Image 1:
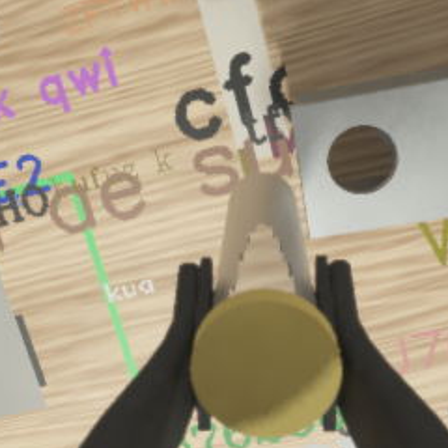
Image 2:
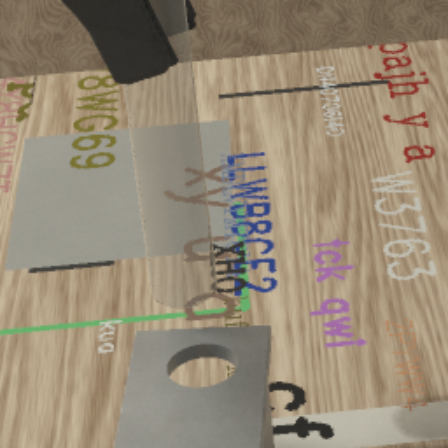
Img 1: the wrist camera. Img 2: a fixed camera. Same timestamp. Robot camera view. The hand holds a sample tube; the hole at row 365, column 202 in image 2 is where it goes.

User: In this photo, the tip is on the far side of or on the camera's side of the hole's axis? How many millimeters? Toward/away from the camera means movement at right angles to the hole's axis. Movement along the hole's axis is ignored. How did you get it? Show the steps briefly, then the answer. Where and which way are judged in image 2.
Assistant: Image 2: tip at (184, 291), hole at (202, 365)
Image 1: tip at (262, 204), hole at (362, 160)
Let g be the gap along the axis, d the offset away from image 2's camera, and s the offset to the right in image 2
s ≈ -2.5 mm
In image 2 it looks 22.9 mm out along the axis: 0.8 g + 0.6 d = 22.9
In image 1 it looks -31.0 mm across the axis (right is positive): -0.96 d + 0.29 s = -31.0
Solving: g = 5.0 mm, d = 31.5 mm
Final answer: far side, 31.5 mm
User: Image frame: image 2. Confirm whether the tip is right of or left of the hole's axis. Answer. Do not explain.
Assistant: left
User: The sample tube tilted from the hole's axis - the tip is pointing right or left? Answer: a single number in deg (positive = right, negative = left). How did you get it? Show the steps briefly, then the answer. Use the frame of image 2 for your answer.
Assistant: Tip at (184, 291)
50 mm back along its center line: (167, 150)
If it were straight, that would be at (167, 150)
The difference has a component of 0.2 px left
At about 3.45 px/mm, that's 0.2 / 3.45 = 0.1 mm
Its rear end leans asin(0.1 / 50) = 0° that way
Final answer: 0
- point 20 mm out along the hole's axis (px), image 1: (371, 173)
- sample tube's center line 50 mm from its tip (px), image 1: (263, 252)
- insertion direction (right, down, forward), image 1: [0.11, -0.29, 0.95]
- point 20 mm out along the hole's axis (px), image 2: (195, 309)
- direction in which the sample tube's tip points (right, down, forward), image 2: [0.06, 0.87, 0.48]
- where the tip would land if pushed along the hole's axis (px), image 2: (186, 304)
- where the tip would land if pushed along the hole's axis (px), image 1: (262, 201)
